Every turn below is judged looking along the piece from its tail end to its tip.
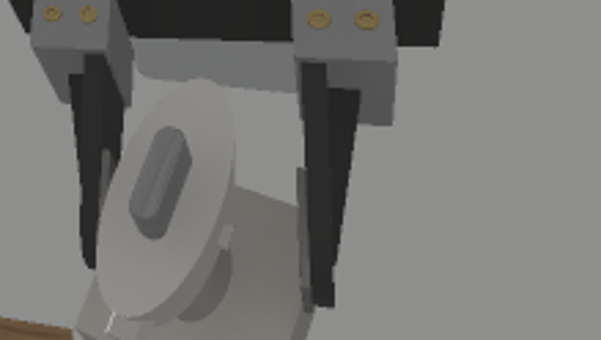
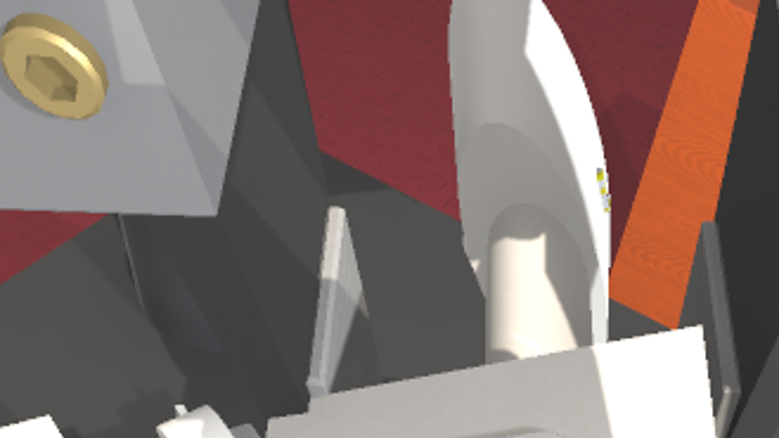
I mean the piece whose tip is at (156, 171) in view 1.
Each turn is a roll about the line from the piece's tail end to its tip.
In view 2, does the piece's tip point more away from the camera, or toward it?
away
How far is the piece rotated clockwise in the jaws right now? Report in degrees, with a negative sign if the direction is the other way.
-16.2
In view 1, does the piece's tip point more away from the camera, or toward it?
toward
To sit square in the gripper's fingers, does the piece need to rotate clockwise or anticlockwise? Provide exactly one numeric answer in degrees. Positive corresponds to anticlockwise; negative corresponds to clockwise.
-16.2
